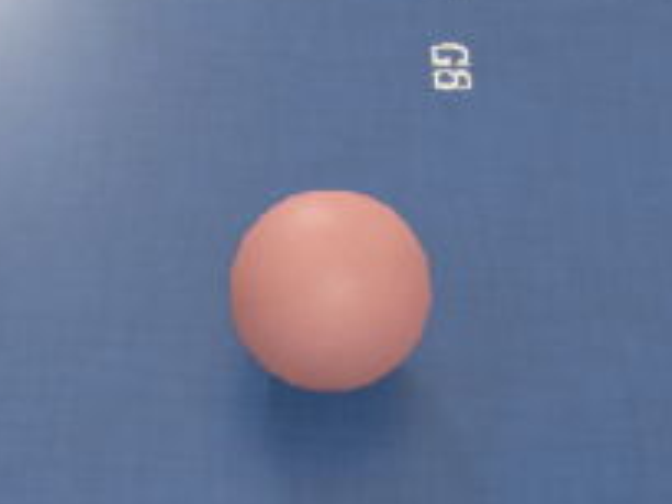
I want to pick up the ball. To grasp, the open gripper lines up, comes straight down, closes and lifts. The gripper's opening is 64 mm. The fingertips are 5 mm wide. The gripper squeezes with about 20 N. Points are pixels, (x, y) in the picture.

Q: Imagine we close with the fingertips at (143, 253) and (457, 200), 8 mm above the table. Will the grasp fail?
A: Yes
